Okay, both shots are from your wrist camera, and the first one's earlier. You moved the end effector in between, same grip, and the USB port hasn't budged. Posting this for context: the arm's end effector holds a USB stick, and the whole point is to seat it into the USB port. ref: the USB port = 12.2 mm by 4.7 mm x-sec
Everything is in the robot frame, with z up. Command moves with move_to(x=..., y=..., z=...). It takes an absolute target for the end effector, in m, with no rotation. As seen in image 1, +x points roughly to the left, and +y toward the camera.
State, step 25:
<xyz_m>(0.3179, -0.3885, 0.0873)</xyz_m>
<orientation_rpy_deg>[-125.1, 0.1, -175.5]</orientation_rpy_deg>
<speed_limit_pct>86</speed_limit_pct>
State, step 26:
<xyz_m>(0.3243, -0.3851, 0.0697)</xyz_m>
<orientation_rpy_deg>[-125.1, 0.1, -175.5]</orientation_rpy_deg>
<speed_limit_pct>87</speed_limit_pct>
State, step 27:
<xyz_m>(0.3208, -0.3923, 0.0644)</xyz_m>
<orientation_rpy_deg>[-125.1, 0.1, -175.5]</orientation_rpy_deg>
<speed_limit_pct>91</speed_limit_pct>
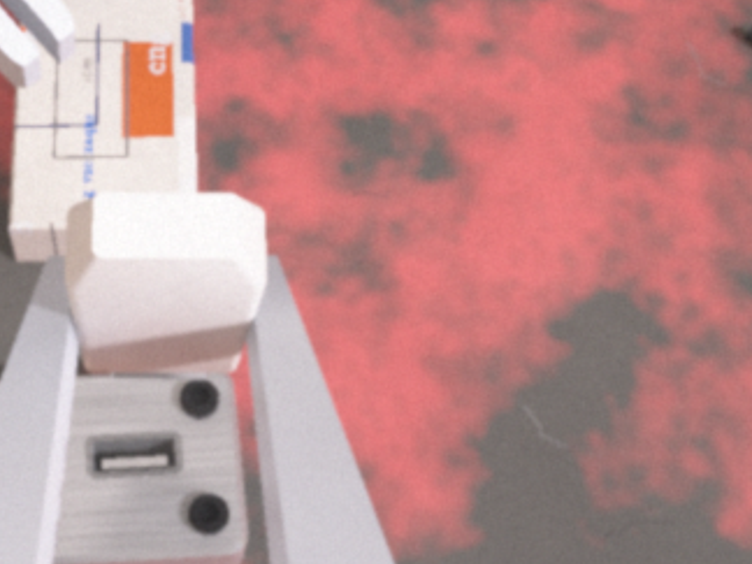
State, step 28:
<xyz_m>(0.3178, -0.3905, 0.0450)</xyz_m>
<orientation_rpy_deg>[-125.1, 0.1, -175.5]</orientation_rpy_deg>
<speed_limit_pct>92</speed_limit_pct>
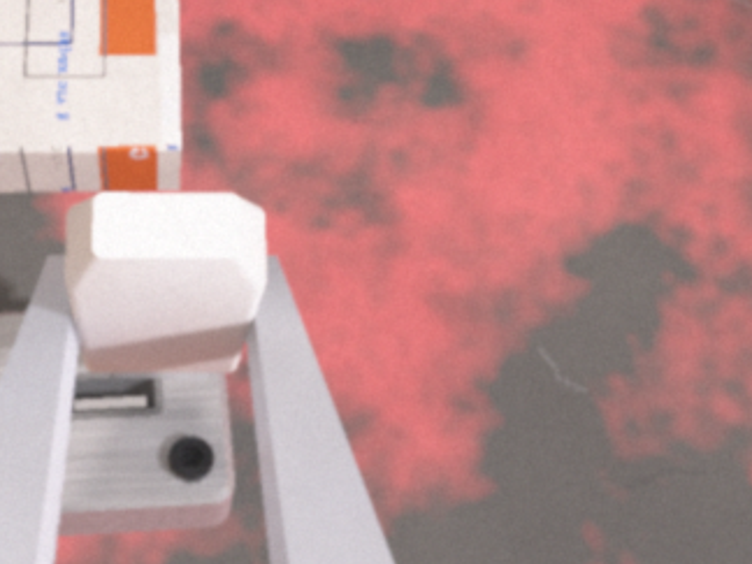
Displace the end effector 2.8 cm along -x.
move_to(x=0.2898, y=-0.3905, z=0.0450)
